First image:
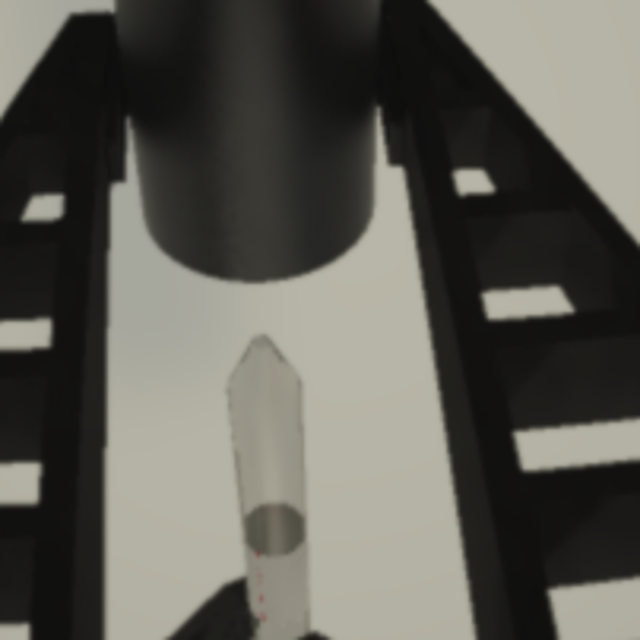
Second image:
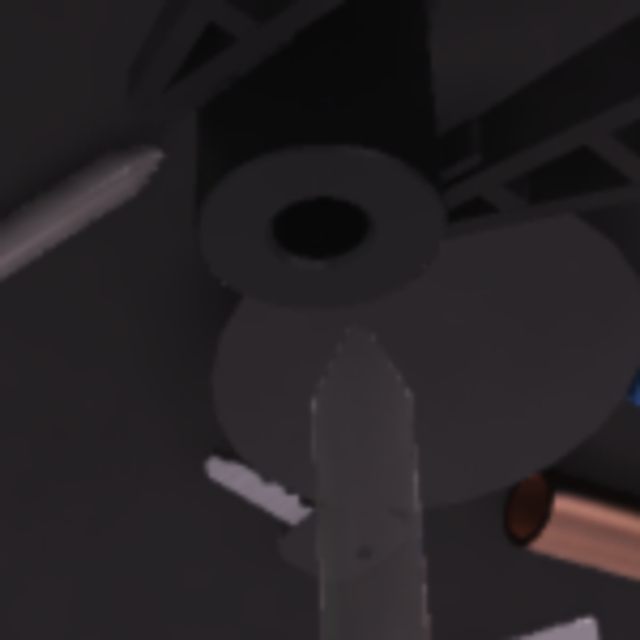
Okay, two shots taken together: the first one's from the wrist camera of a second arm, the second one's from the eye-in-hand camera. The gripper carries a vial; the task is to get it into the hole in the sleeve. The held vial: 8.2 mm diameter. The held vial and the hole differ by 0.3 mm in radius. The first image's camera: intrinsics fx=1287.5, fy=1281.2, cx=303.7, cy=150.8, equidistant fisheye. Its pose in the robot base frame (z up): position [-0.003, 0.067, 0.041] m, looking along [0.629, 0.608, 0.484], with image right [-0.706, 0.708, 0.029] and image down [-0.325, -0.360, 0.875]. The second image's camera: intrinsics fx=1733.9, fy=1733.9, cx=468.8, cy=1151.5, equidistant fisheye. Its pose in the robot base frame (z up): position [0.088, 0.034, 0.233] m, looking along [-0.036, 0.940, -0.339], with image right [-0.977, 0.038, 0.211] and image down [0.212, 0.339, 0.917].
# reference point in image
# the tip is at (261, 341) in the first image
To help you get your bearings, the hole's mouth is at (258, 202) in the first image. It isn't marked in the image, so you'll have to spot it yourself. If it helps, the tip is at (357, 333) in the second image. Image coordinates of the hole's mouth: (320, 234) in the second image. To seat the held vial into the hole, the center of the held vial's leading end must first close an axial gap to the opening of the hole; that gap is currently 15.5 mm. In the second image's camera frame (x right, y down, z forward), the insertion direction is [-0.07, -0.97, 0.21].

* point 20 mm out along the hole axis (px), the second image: (328, 401)
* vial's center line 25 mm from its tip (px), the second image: (372, 578)
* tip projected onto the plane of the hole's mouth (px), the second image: (350, 205)

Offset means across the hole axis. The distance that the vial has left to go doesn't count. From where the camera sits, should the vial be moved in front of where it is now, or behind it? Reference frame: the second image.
behind

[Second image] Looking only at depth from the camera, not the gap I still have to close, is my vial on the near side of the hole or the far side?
It's on the near side.
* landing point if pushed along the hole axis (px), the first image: (253, 234)
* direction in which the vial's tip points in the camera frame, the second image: [-0.07, -0.97, 0.21]
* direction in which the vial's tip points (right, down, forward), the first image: [-0.02, -0.76, -0.64]
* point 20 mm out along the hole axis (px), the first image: (267, 337)
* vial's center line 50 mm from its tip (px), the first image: (278, 585)
